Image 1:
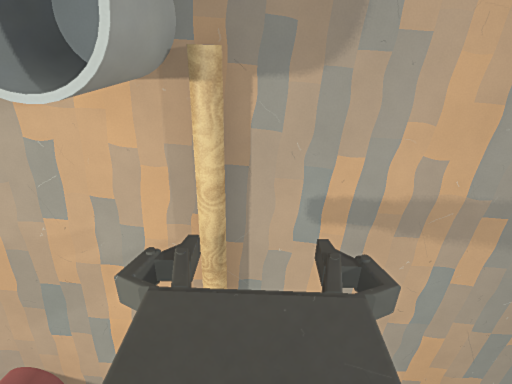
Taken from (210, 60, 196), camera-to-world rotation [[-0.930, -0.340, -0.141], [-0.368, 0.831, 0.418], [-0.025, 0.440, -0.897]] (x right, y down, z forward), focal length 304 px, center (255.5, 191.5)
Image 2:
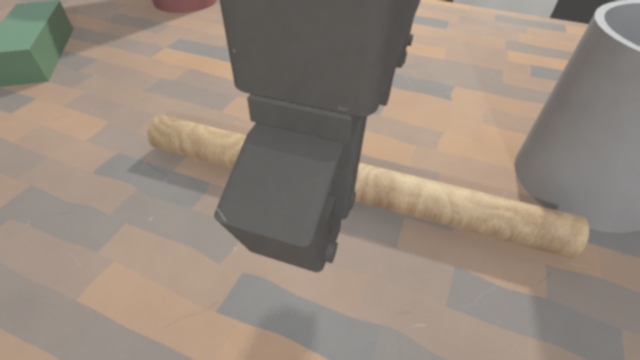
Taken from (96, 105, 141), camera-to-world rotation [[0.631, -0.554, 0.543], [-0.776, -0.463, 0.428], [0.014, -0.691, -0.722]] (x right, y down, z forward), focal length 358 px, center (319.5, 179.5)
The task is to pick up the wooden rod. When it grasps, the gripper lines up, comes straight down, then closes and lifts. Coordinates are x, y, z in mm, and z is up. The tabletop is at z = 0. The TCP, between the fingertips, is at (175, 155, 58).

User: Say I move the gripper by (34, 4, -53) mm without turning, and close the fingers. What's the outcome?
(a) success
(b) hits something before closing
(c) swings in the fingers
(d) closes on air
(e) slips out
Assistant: a

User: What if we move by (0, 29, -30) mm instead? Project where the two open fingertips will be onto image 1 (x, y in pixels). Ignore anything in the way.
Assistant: (196, 251) and (289, 254)

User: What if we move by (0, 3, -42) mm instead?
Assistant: (210, 211) and (304, 214)
